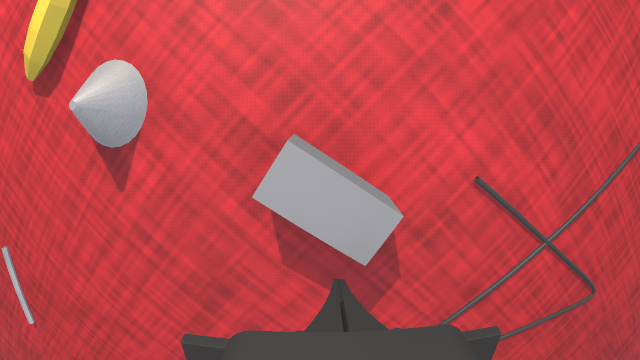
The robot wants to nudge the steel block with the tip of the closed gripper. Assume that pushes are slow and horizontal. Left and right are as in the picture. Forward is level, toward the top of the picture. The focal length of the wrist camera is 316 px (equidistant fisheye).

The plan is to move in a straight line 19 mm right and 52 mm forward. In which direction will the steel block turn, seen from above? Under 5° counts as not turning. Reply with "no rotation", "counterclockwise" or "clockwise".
counterclockwise

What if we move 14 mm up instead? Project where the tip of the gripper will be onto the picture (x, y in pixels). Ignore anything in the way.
(340, 305)

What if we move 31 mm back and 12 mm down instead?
(336, 322)
